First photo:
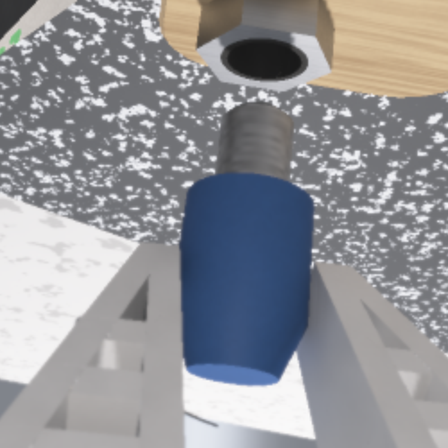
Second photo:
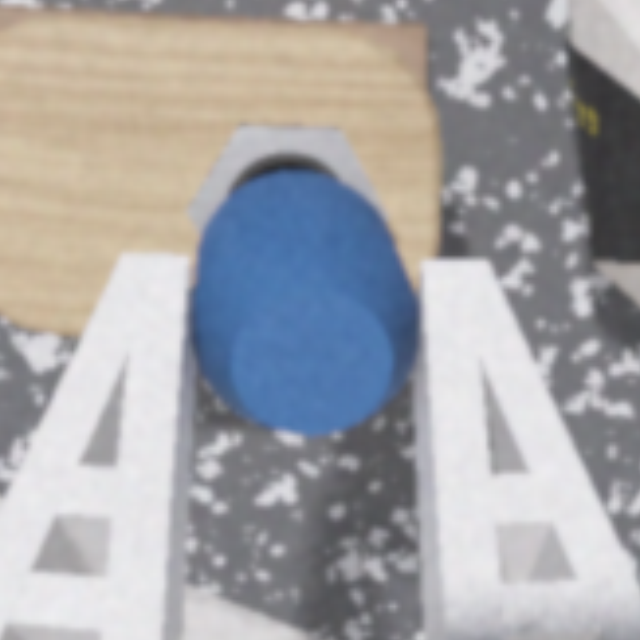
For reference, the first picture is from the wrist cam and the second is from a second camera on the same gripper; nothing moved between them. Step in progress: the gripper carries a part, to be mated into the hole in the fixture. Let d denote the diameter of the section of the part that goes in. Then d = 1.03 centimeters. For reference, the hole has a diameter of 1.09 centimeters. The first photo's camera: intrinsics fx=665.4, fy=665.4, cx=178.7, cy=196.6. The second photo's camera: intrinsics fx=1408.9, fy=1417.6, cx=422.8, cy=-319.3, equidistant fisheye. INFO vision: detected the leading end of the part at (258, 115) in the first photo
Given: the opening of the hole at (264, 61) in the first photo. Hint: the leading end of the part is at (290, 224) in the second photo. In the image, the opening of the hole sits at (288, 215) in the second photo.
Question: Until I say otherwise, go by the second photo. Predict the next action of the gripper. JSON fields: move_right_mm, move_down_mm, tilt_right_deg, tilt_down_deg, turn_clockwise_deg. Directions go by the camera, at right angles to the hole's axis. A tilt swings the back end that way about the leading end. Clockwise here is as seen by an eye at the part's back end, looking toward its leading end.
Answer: {"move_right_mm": 0.0, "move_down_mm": 0.0, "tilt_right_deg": -1, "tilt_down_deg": -9, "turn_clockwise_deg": 0}
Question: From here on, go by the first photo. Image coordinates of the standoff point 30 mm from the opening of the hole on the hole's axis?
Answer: (243, 260)
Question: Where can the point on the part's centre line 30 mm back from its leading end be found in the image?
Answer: (238, 319)
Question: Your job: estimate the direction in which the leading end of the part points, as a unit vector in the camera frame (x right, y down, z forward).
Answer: [0.13, -0.89, 0.43]
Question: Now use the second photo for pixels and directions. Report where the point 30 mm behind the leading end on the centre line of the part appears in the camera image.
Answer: (306, 330)
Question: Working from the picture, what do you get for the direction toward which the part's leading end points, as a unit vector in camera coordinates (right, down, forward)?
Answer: [-0.13, 0.11, 0.99]
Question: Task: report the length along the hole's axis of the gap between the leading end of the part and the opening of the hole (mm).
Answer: 9 mm
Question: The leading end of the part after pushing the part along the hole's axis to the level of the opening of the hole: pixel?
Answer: (288, 215)
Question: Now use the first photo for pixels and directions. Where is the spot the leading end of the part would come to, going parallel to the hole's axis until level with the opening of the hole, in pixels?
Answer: (263, 60)
